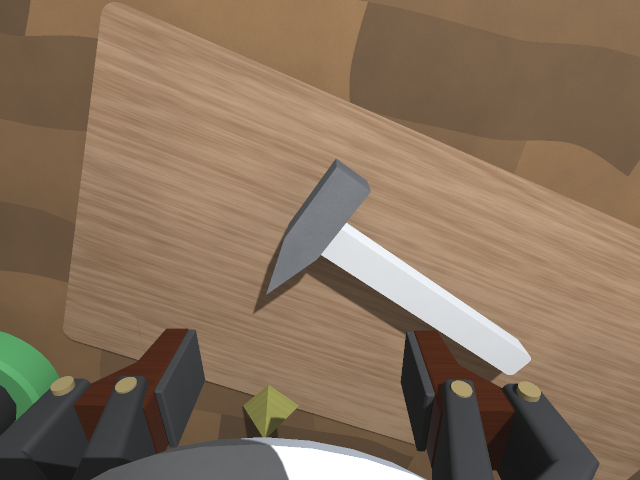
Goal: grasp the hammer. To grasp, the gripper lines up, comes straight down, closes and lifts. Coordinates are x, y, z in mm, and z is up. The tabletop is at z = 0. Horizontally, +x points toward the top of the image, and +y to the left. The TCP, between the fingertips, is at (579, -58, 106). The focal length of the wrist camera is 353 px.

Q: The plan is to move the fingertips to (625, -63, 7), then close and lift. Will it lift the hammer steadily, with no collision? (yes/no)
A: no

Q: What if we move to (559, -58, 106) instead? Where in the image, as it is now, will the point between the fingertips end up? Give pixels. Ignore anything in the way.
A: (302, 404)

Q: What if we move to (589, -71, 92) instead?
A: (342, 303)
